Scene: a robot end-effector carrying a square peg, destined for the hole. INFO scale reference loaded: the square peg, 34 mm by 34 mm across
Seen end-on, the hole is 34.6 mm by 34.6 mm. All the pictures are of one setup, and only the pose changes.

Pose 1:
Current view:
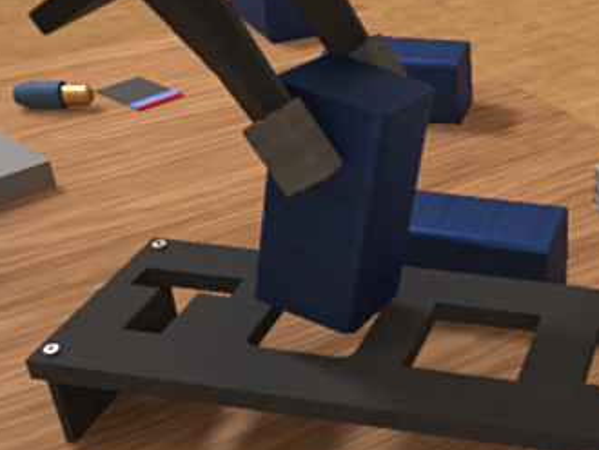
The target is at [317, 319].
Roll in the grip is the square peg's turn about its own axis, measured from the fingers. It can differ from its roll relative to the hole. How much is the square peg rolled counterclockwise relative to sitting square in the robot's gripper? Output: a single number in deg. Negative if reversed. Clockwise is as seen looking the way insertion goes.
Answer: -1
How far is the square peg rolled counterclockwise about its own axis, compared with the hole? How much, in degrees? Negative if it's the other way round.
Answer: -8
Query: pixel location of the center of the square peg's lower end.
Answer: [328, 294]
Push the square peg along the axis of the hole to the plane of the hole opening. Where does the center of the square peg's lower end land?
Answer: [331, 319]
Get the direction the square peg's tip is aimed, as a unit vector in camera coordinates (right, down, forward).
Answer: [-0.23, 0.84, 0.50]
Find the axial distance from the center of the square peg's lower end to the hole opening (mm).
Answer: 9.5

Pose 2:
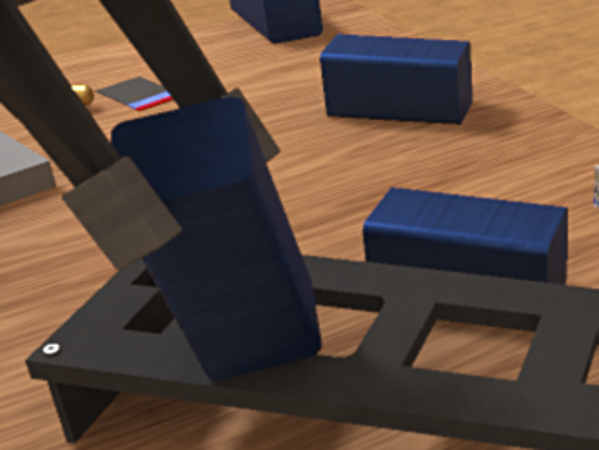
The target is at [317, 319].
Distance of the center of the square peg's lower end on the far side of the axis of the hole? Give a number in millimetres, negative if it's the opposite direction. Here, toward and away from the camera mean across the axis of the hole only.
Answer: -9.9
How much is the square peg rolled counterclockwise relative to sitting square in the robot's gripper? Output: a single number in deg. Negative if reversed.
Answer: +26
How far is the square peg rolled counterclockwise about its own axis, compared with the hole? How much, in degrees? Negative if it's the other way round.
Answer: +27
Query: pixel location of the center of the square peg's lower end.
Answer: [260, 325]
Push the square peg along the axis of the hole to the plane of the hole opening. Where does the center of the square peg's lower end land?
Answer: [264, 346]
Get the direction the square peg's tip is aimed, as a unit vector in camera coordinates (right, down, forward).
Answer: [0.07, 0.64, 0.77]
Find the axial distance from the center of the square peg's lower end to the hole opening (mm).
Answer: 7.7

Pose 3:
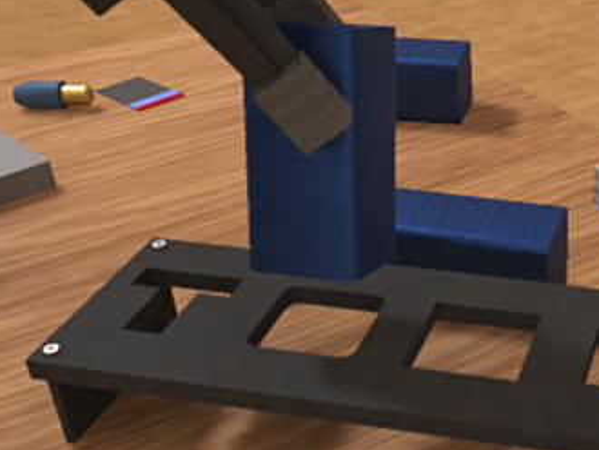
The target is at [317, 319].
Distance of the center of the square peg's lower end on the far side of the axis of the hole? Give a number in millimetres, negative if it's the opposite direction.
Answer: -4.4
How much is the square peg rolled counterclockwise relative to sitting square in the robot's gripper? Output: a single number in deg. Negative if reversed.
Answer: -24
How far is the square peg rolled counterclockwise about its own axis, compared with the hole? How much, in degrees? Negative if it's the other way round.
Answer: -1
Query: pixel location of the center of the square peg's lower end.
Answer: [325, 263]
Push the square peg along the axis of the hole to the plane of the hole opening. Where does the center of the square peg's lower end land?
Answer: [333, 325]
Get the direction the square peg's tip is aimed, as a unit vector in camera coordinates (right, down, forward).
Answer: [-0.05, 0.96, 0.29]
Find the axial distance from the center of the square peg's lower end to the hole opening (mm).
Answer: 22.7

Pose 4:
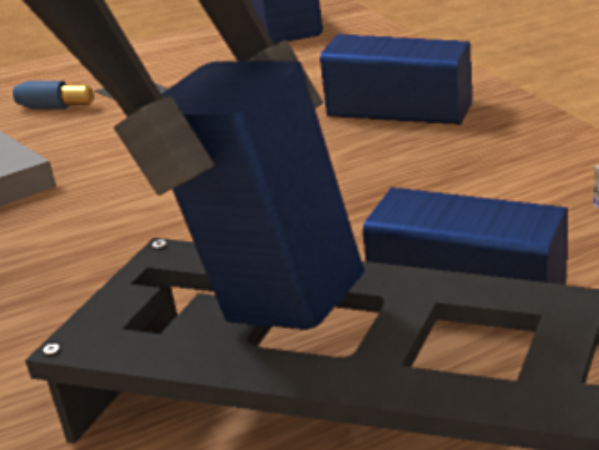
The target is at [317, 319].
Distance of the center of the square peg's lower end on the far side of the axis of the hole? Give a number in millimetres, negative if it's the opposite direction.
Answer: +2.6
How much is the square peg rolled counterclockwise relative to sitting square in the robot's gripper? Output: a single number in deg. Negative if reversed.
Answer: +6
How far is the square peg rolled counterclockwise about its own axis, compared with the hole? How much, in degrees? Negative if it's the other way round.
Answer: -9
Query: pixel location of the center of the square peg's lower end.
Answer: [295, 293]
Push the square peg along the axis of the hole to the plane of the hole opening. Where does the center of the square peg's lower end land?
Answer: [299, 317]
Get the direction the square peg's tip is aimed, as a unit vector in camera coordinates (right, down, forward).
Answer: [0.15, 0.81, 0.57]
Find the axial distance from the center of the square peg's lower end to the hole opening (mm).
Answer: 8.9
